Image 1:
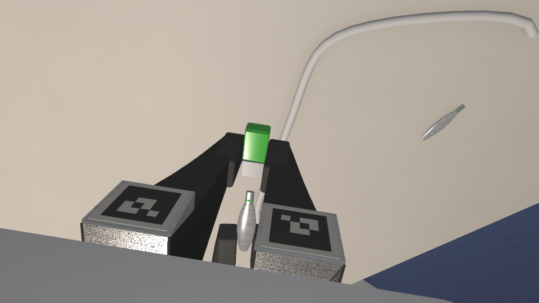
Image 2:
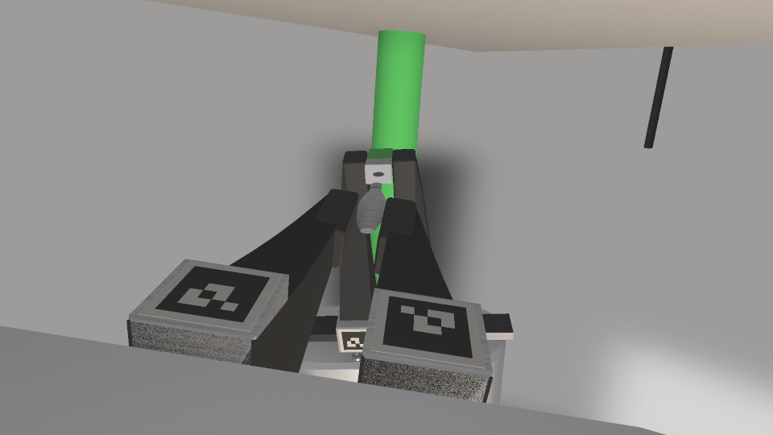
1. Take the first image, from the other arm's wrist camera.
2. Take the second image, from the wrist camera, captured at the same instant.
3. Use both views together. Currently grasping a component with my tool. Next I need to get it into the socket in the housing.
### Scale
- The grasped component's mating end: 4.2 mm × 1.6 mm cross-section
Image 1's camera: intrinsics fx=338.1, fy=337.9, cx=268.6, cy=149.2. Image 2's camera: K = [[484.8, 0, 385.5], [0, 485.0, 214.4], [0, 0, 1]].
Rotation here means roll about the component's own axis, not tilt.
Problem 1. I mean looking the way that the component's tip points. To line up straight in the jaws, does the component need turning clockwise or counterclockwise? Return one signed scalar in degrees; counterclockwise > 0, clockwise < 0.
-9.5
